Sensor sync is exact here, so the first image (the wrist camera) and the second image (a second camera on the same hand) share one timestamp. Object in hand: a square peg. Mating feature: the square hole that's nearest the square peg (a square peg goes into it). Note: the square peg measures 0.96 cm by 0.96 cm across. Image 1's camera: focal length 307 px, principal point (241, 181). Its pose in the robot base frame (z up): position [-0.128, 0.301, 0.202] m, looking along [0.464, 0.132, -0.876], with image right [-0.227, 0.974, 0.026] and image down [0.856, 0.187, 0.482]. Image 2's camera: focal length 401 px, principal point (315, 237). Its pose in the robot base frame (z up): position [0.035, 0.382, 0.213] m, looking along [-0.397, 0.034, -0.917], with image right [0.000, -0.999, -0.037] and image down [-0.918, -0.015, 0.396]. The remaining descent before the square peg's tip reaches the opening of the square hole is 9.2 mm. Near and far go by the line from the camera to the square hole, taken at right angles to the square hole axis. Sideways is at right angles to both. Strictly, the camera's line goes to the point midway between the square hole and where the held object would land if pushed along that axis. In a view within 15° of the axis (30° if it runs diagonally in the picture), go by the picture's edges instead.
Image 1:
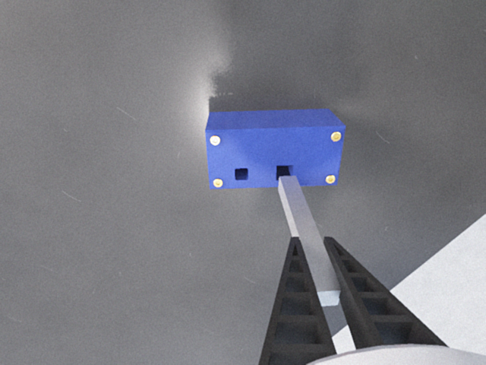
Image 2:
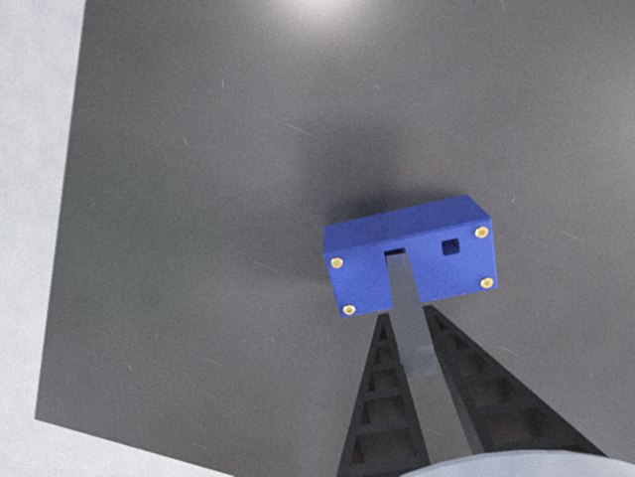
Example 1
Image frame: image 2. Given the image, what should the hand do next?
Tilt the square peg's tail end 3° right and 7° to the far side, pivoting on its tip. Shift the square peg 1.8 mm to the far side. Then slide it straight in.
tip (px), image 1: (286, 182)
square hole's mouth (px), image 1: (284, 172)
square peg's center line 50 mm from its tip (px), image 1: (309, 247)
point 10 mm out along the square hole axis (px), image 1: (287, 180)
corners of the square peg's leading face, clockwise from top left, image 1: (279, 176), (295, 175), (294, 188), (278, 189)
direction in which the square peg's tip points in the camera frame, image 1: [-0.09, -0.58, 0.81]
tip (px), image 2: (398, 264)
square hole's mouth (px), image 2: (396, 258)
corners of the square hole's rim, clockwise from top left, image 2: (383, 251), (404, 247), (408, 265), (387, 269)
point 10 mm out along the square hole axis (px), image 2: (399, 268)
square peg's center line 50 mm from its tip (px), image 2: (408, 316)
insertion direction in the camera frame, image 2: [0.04, -0.40, 0.92]
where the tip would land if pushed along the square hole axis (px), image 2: (395, 255)
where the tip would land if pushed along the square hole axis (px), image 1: (284, 175)
